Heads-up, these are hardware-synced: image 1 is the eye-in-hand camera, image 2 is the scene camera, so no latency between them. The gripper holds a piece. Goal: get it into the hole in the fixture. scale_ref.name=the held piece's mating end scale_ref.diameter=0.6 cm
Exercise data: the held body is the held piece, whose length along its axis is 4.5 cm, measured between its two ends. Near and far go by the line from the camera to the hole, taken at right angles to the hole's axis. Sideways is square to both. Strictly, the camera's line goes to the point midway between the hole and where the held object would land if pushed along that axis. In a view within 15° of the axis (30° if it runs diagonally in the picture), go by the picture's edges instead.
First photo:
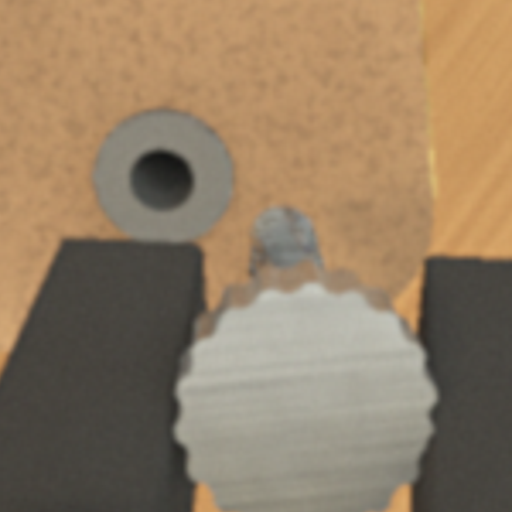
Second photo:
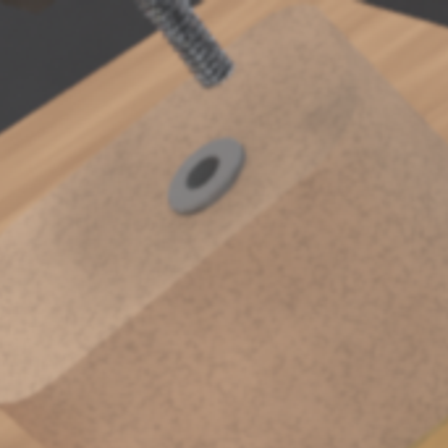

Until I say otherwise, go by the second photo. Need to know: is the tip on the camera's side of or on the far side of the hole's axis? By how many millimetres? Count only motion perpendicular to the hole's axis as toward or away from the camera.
Camera's side, 5 mm
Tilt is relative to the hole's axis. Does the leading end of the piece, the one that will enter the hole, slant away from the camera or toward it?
toward
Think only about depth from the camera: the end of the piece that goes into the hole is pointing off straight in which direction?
Toward the camera
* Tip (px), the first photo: [282, 236]
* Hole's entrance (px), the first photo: [161, 180]
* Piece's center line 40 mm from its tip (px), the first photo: [302, 384]
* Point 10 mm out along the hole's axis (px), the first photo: [144, 212]
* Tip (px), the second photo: [219, 77]
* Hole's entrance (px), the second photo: [202, 172]
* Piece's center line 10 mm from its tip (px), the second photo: [178, 23]
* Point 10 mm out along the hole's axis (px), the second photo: [157, 128]
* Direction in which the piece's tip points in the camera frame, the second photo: [0.48, 0.67, 0.57]
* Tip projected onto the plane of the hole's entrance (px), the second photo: [270, 128]
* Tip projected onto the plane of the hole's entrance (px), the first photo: [289, 198]
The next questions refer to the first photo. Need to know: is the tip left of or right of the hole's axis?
Right
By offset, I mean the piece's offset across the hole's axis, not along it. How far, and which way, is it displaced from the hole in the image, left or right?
12 mm right
